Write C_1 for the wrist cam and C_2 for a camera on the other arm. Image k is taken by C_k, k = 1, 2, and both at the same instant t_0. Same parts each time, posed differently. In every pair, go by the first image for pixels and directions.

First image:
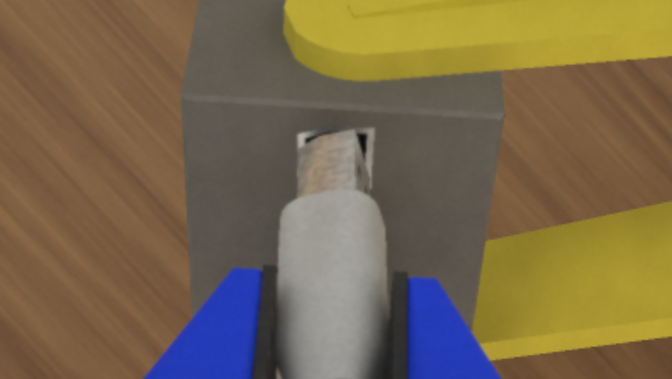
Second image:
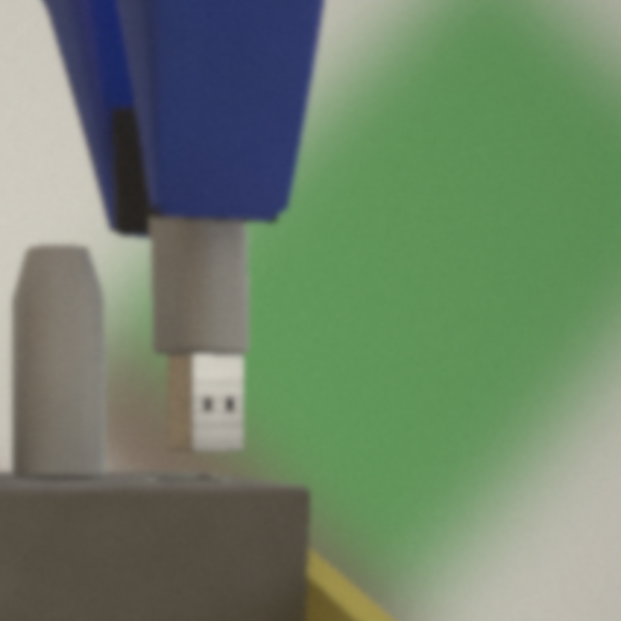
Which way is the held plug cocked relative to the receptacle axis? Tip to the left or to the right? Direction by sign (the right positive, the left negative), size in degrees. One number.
-2

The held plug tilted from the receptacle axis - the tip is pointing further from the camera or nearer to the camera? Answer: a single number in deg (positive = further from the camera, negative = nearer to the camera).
-1

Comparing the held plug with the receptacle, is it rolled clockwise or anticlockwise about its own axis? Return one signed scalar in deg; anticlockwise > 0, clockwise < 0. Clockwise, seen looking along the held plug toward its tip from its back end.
17

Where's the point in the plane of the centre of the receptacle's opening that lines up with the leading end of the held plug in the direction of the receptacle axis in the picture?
x=334, y=141

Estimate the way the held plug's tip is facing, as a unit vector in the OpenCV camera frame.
[-0.06, -0.70, 0.71]

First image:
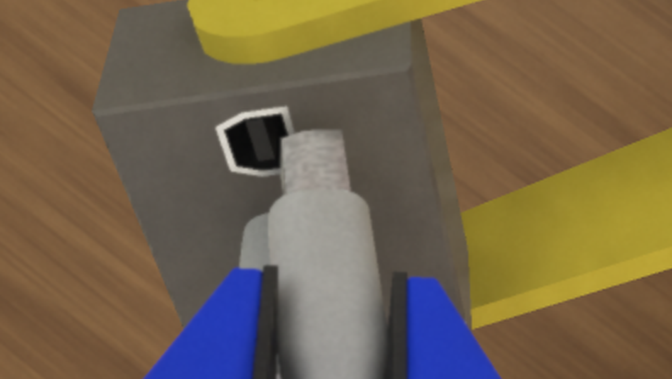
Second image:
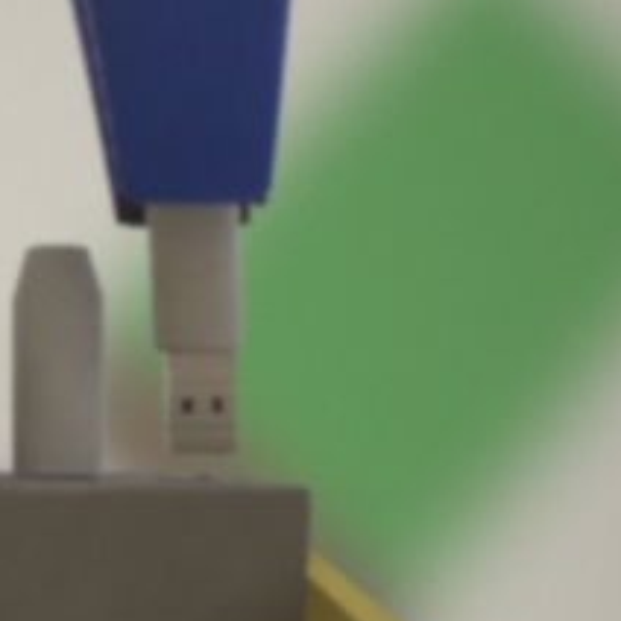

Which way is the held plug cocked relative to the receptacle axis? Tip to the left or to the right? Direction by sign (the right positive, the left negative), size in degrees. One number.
-7

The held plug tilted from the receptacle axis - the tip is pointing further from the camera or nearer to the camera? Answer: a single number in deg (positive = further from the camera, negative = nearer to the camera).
-1

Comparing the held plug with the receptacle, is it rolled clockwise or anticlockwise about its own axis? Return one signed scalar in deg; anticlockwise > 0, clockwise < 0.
-14

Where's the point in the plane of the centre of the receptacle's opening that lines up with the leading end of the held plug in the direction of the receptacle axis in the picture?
x=312, y=136

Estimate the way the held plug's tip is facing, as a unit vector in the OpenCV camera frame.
[-0.15, -0.72, 0.68]

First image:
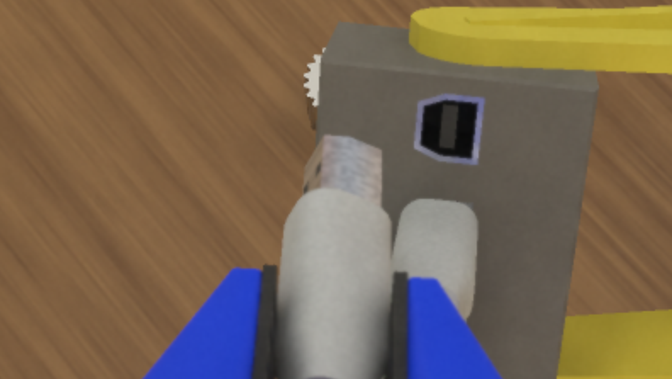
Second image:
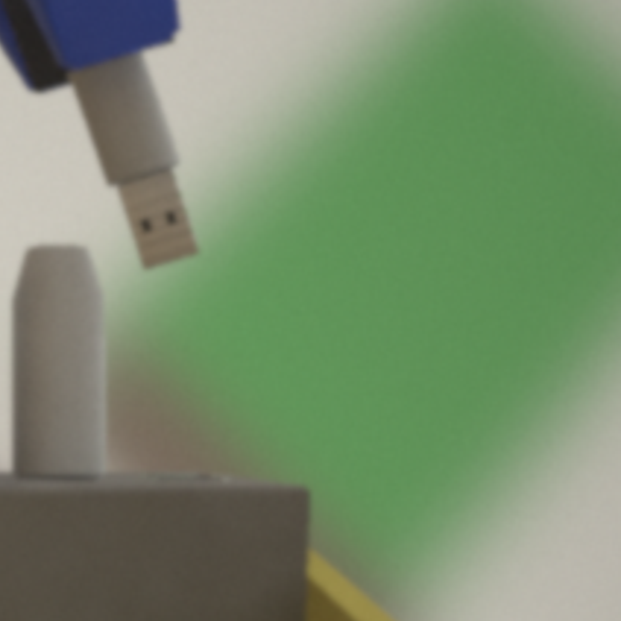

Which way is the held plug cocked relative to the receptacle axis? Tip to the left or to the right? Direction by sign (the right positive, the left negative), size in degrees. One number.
-8

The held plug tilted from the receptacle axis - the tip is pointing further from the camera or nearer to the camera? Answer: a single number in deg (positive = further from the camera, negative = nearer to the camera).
-19

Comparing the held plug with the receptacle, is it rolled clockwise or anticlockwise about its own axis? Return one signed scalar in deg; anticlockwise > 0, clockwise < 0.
-24

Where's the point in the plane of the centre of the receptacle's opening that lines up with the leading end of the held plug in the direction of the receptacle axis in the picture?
x=363, y=96

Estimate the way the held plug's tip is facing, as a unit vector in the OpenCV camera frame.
[-0.03, -0.69, 0.72]

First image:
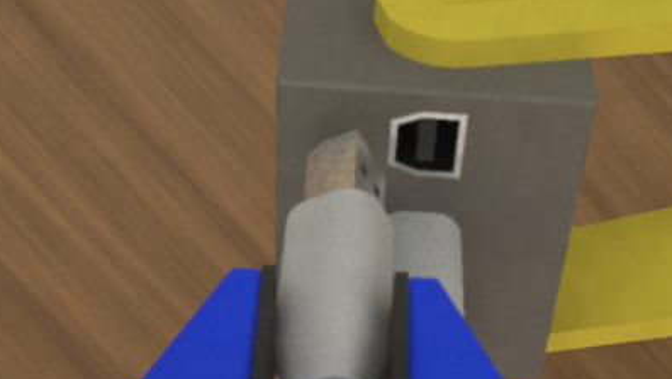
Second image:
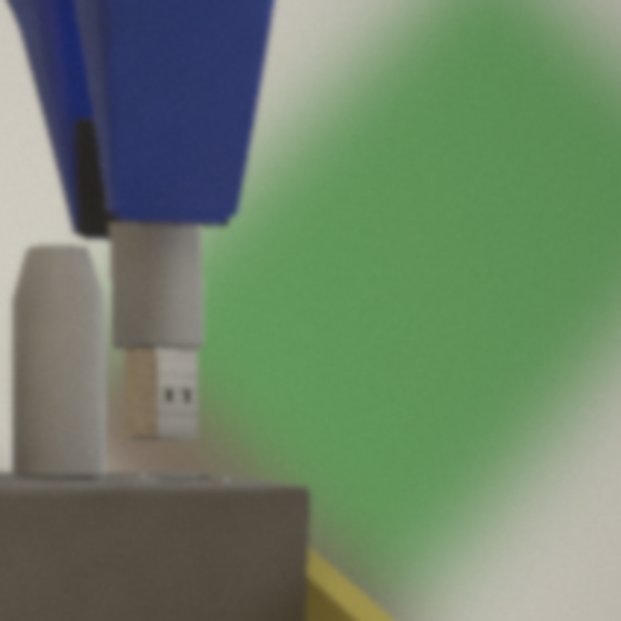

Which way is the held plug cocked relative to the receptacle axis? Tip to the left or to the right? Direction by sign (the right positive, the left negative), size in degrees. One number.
0

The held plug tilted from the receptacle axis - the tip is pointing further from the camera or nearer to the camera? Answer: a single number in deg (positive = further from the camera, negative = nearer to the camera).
0

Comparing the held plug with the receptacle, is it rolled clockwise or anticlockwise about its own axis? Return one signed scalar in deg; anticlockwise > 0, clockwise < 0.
29

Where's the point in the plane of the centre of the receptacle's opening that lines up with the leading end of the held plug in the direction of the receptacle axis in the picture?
x=346, y=137

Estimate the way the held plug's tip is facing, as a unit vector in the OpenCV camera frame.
[-0.01, -0.69, 0.72]
